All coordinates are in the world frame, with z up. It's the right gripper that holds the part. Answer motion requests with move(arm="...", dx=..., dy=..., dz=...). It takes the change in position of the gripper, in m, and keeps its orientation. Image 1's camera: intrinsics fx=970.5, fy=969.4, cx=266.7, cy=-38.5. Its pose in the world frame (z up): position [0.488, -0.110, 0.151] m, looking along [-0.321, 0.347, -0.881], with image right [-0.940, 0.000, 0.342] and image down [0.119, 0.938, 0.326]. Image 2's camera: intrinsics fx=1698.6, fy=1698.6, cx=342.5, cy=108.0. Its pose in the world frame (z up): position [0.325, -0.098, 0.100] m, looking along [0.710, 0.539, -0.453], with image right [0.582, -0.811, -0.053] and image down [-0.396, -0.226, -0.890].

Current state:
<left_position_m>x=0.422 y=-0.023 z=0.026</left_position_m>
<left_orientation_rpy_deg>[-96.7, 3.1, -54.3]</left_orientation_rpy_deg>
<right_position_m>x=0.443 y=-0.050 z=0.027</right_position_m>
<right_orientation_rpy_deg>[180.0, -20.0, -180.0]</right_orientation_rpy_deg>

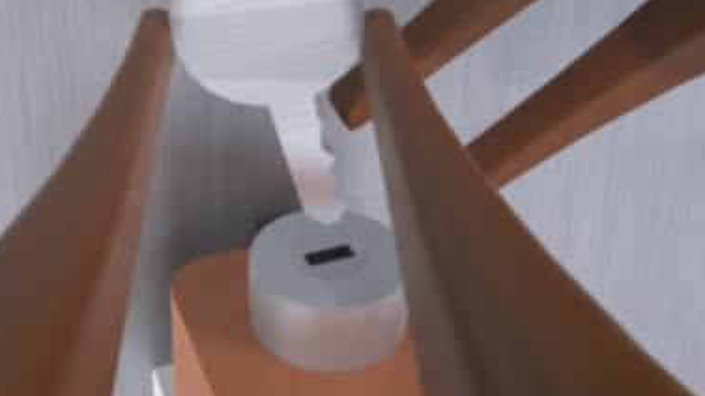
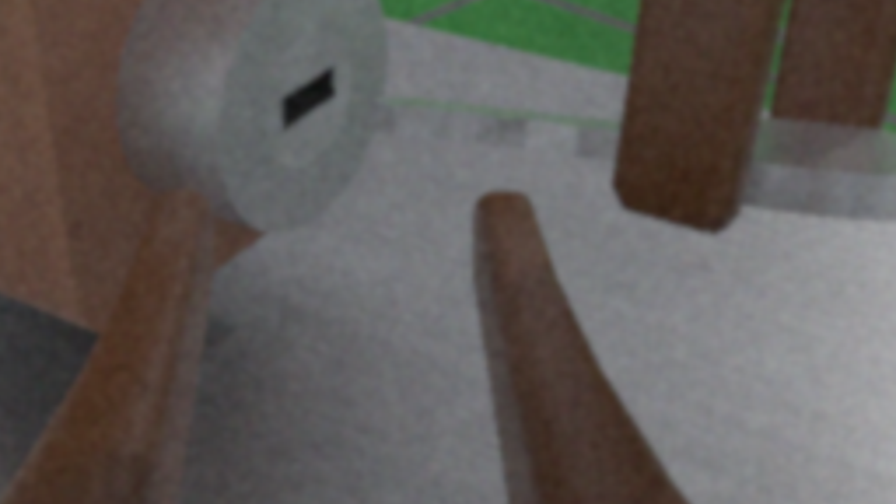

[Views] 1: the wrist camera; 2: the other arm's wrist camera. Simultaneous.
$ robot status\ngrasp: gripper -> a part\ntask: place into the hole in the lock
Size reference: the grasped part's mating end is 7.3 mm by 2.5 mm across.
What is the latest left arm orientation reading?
[-96.7, 3.1, -54.3]
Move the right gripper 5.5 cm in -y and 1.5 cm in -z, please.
move(arm="right", dx=0.000, dy=-0.055, dz=-0.015)
